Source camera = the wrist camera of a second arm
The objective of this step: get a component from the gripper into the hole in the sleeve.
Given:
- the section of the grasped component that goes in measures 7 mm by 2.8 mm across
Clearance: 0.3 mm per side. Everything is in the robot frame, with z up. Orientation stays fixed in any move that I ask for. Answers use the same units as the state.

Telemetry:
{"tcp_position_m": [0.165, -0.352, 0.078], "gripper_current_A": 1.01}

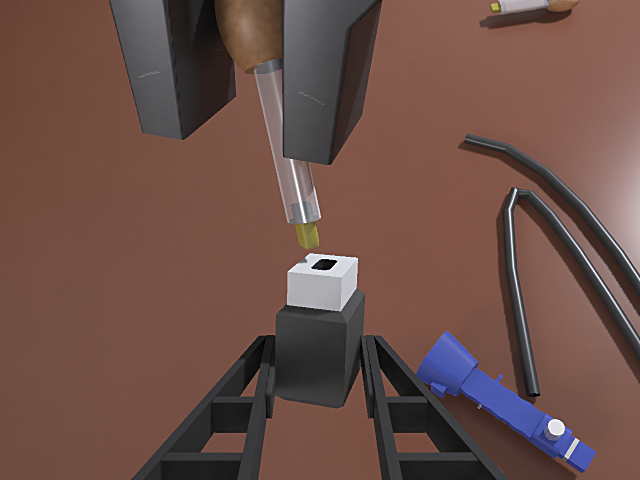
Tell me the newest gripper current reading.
1.01 A
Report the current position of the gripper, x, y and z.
[0.165, -0.352, 0.078]
